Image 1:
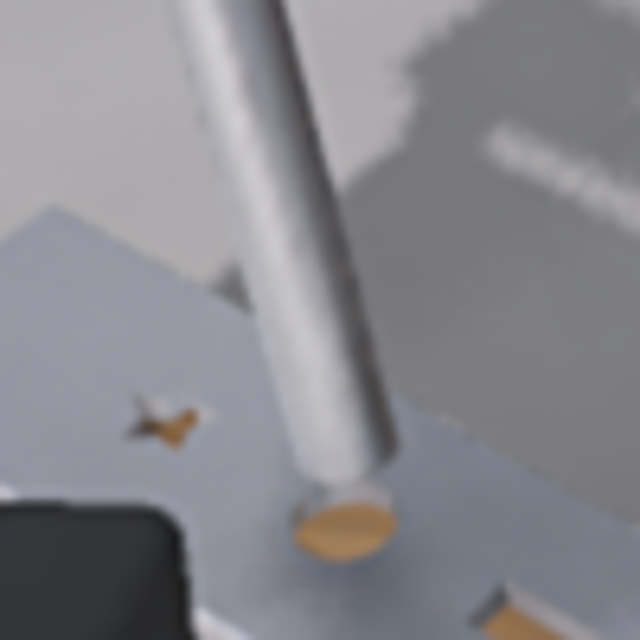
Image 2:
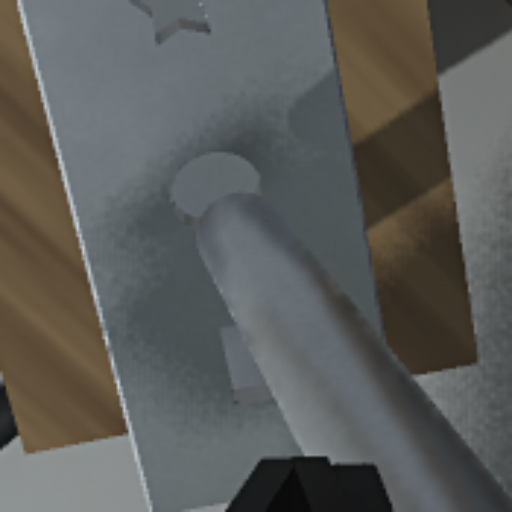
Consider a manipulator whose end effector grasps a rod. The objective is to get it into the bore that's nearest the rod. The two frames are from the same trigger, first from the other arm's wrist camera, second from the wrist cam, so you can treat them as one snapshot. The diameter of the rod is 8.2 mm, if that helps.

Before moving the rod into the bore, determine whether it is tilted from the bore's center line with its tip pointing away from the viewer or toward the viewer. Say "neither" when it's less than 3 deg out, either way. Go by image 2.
away
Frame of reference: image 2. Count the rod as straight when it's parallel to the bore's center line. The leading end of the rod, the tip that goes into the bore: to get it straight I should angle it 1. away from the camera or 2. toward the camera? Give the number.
2
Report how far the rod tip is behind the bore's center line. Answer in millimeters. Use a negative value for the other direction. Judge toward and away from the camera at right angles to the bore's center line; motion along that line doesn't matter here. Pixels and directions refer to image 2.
0.8
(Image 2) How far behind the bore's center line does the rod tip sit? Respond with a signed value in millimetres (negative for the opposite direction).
0.8
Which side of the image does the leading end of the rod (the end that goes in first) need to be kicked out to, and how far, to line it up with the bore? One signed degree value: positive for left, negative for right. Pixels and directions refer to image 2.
-5.0°
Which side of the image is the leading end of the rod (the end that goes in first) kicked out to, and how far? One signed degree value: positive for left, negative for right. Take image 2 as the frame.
5.0°
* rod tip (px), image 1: (350, 456)
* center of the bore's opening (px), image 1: (344, 519)
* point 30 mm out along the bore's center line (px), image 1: (303, 250)
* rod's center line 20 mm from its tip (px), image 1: (293, 247)
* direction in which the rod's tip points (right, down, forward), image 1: [0.11, 0.86, 0.50]
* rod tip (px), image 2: (240, 234)
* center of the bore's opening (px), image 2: (216, 193)
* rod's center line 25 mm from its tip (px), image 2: (304, 333)
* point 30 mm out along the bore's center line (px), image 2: (276, 384)
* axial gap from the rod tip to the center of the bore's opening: 7.1 mm
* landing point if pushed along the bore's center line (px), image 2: (228, 197)
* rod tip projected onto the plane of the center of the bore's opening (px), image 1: (359, 515)
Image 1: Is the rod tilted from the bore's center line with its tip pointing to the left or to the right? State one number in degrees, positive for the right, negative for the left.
5.7
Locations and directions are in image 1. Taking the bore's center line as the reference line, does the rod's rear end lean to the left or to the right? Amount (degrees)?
5.7 deg left
